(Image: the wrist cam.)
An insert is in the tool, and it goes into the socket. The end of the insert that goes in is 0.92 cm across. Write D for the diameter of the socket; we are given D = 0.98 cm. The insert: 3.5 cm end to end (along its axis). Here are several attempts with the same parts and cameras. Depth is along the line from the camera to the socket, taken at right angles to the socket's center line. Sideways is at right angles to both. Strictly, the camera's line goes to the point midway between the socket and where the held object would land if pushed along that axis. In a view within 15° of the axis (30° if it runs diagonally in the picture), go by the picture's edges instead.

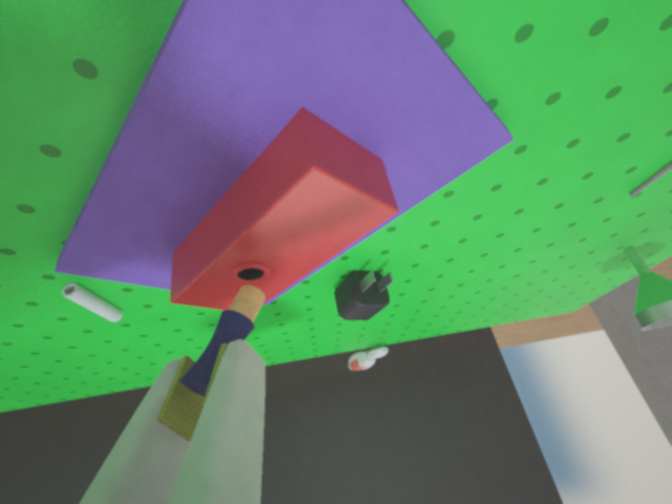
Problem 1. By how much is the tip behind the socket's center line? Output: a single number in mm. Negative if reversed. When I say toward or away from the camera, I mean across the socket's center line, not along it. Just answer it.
-2

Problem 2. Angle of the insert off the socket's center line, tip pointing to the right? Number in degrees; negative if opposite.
27.9

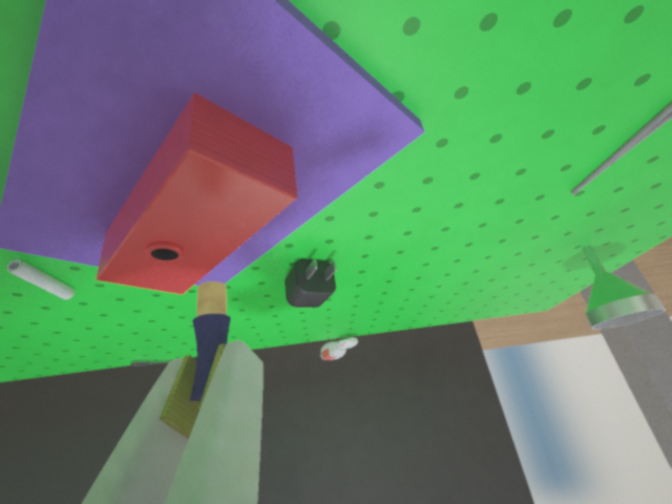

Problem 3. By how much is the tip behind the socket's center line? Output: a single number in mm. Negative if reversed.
-16

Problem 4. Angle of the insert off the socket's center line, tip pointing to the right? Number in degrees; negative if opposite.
-1.8

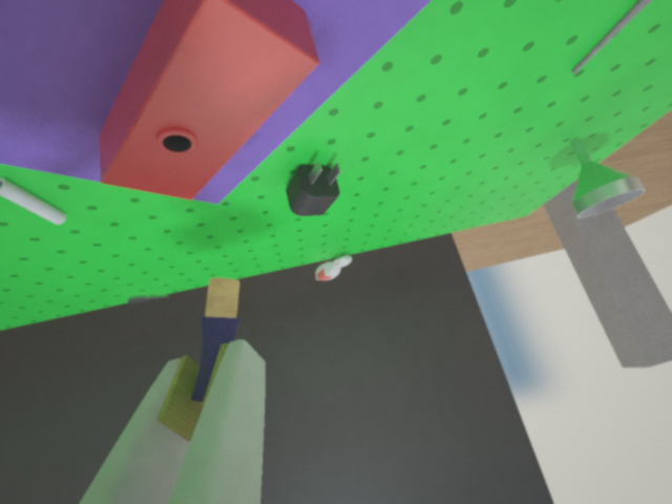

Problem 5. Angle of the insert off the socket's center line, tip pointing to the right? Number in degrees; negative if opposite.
13.3

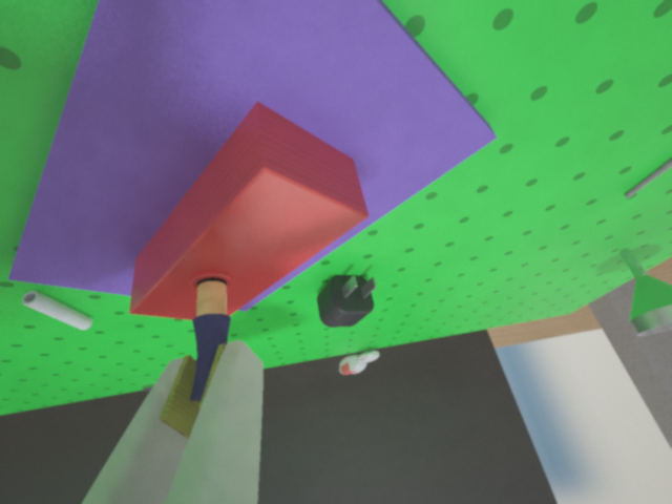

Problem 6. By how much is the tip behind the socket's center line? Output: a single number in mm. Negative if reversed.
0

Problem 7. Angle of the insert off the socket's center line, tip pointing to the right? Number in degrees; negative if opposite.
0.0

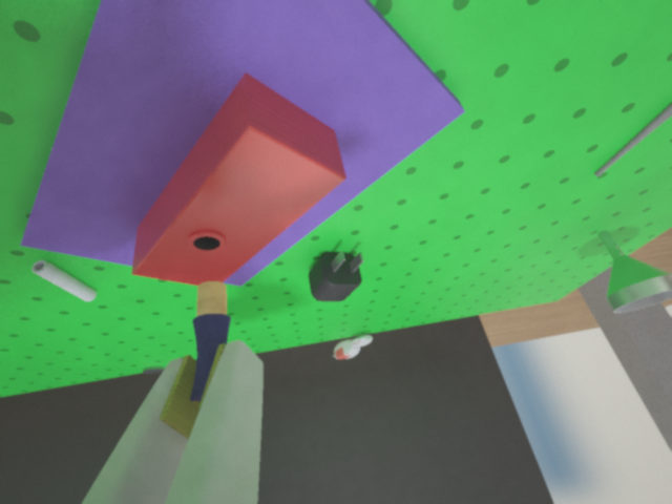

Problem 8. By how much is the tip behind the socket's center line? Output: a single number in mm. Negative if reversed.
-5

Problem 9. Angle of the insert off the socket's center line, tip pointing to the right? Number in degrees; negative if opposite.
0.0

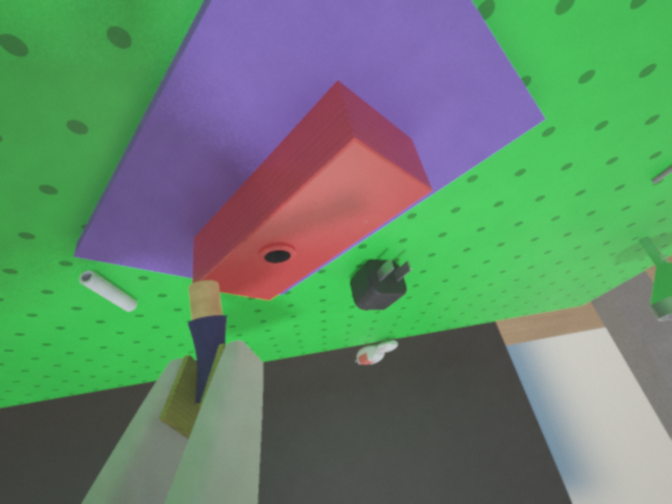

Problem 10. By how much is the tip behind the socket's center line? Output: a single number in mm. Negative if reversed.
-1

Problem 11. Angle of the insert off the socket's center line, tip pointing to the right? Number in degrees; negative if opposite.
-5.4

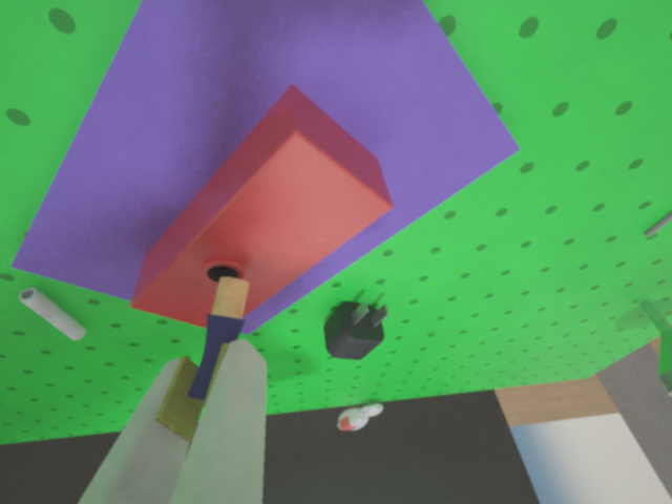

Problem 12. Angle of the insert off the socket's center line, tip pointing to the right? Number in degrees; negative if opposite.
7.4

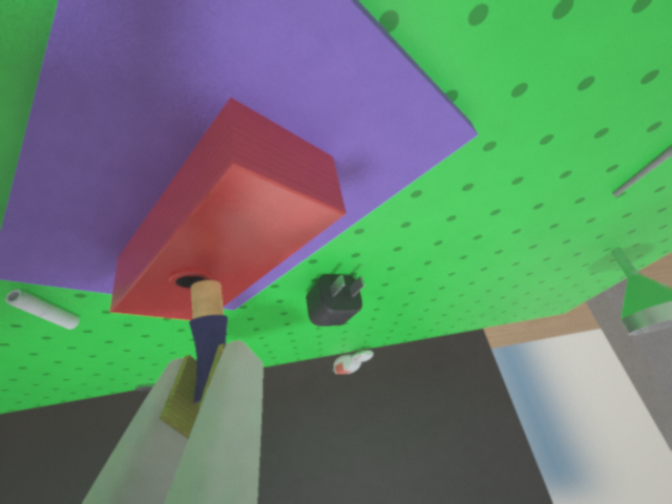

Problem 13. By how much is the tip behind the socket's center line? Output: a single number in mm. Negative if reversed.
-4

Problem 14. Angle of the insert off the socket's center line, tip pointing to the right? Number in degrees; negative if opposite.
-4.6
